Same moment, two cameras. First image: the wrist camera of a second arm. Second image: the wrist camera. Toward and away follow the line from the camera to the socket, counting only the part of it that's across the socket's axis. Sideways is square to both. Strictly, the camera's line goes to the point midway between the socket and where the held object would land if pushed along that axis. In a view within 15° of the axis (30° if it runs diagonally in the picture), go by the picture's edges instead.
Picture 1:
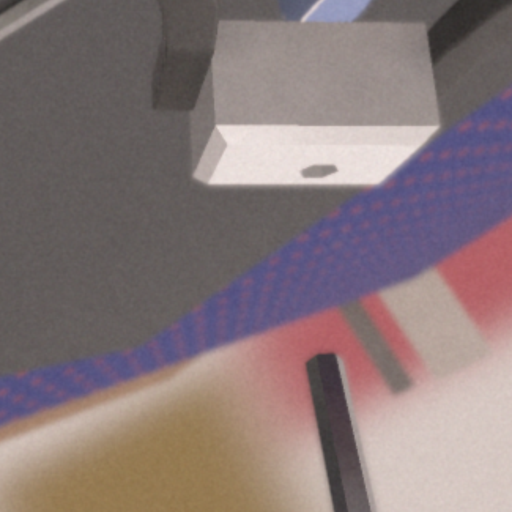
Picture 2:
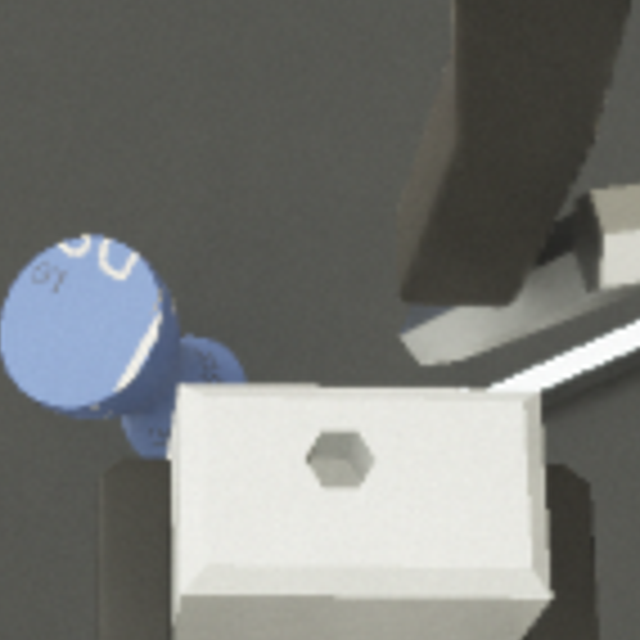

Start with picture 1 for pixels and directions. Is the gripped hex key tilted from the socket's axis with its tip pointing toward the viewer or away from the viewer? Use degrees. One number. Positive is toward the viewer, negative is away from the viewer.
-19
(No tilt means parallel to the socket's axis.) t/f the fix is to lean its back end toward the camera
false
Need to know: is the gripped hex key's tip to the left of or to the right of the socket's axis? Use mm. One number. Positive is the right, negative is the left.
-2
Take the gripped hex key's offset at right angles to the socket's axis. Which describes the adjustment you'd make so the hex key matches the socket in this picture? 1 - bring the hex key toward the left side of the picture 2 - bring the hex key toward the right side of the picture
2
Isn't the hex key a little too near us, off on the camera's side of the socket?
Yes
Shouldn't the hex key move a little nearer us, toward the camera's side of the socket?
No
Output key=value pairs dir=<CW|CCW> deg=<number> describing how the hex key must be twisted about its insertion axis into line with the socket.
dir=CW deg=9
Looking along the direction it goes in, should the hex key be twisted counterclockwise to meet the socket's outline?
No.
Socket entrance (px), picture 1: [318, 171]
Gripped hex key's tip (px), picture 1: [323, 359]
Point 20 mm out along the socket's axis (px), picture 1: [331, 304]
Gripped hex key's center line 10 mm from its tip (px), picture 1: [338, 429]
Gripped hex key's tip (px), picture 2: [434, 331]
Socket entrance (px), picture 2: [340, 459]
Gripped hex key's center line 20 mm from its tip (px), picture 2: [502, 300]
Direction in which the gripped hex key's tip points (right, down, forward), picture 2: [-0.05, -0.09, 0.99]
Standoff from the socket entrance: 28 mm
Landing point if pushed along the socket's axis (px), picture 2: [372, 480]
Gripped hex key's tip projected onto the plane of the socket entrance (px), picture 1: [305, 166]
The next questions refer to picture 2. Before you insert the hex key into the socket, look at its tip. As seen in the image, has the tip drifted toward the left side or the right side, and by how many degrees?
The left side, 8 degrees
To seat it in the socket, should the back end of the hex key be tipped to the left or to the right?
left
